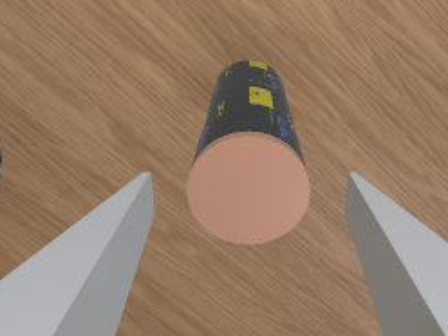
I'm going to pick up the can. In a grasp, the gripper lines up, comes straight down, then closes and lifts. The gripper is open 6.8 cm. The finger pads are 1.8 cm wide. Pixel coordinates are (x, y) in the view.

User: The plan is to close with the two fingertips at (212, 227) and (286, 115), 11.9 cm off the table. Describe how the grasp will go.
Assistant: It's held firmly, and lifts cleanly.
